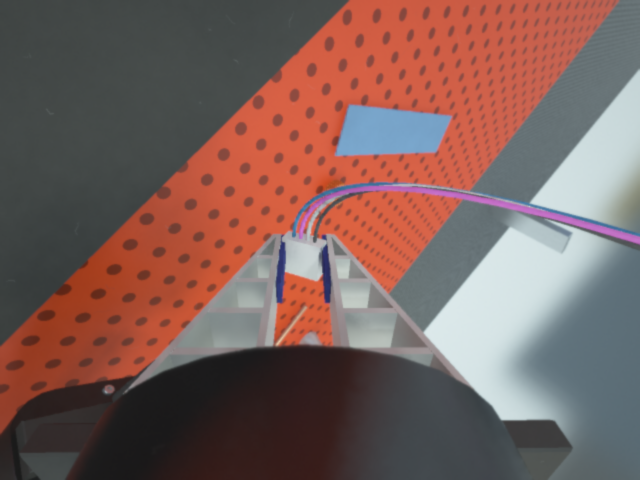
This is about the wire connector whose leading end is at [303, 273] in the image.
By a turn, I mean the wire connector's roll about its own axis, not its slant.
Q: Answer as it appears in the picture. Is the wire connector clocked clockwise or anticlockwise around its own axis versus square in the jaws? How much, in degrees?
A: 25 deg clockwise
